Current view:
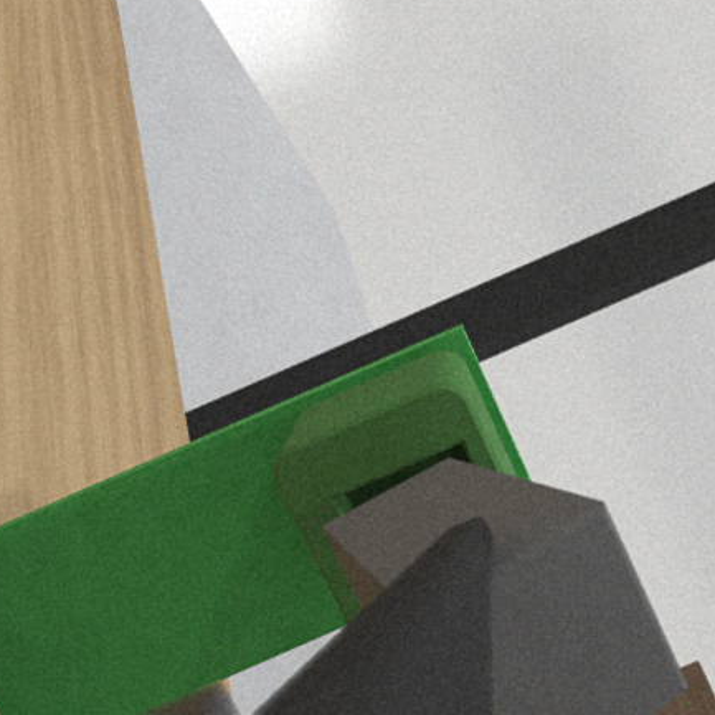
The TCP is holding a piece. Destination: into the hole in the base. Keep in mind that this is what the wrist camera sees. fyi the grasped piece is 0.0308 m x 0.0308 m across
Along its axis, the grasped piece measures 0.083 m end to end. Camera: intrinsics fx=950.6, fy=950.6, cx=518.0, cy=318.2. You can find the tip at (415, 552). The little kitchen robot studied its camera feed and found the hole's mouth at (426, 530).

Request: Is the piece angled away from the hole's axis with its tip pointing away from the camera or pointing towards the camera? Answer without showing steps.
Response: away
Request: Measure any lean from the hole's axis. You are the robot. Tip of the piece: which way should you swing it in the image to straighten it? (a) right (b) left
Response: a
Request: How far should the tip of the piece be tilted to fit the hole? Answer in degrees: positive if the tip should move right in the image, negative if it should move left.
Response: +15°
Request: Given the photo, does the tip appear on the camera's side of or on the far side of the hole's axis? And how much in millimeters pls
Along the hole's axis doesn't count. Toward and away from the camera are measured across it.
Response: 0.5 mm to the camera's side
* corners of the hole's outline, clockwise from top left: (335, 499), (461, 444), (515, 561), (392, 615)
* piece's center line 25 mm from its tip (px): (447, 575)
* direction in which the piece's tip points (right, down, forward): [-0.35, 0.06, 0.94]
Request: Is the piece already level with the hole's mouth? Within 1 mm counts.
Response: no
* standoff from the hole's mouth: 13.7 mm
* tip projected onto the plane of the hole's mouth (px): (417, 528)
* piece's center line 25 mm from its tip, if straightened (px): (411, 606)
